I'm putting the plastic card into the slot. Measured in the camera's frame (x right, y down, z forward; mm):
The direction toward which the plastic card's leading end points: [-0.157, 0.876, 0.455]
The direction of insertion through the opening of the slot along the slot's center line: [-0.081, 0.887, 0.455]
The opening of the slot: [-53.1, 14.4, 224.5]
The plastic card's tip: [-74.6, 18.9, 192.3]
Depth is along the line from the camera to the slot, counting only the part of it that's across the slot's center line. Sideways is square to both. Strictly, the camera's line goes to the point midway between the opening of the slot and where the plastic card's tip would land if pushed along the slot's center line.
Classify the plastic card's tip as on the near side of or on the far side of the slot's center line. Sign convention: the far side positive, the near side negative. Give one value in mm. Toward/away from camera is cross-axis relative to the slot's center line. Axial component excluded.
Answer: -22.8

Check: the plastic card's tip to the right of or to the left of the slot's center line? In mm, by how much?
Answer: left, 30.3 mm

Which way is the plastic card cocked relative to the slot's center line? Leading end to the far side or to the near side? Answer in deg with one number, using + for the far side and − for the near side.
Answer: 2

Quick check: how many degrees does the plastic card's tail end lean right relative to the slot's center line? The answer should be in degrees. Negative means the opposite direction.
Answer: 4
